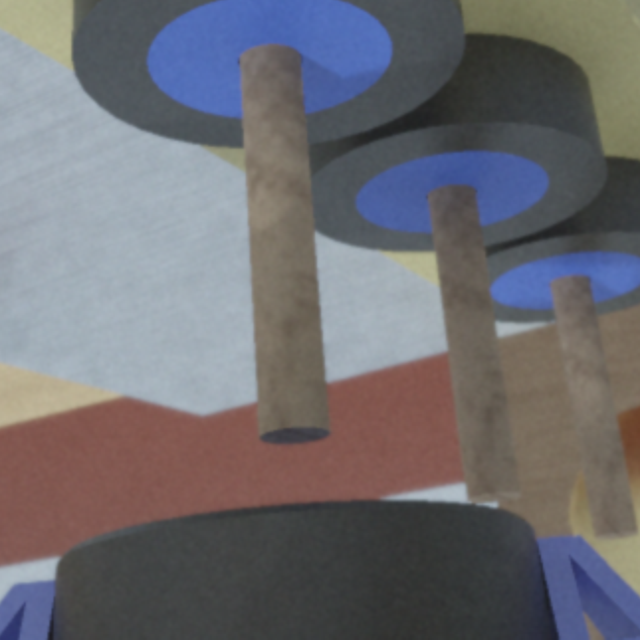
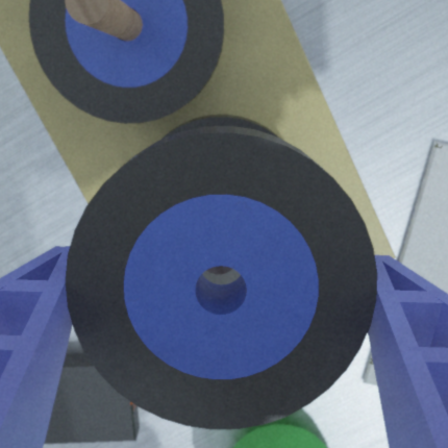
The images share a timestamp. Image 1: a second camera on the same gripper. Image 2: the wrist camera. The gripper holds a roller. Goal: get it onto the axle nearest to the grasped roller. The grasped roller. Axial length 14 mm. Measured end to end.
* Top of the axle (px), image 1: [294, 435]
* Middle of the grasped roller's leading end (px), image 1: [296, 545]
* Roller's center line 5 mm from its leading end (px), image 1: [300, 602]
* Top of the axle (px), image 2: [218, 256]
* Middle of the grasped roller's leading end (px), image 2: [221, 263]
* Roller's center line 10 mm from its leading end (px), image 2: [221, 282]
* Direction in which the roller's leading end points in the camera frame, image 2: [0.01, -0.26, 0.97]
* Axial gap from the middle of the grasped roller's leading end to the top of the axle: 10 mm
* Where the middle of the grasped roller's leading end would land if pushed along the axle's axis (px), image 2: [222, 248]
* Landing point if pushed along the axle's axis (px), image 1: [289, 440]
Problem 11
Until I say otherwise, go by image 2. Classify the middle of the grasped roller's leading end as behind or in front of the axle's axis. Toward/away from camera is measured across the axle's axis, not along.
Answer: In front
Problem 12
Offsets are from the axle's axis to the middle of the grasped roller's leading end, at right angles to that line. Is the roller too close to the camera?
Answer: Yes.
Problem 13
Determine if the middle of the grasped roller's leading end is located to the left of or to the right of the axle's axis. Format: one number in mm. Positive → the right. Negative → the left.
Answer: 1
